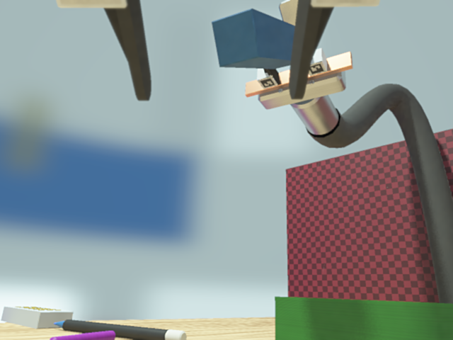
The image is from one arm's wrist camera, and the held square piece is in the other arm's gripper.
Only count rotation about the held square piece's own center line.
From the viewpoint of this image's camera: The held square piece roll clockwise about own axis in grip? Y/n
Yes
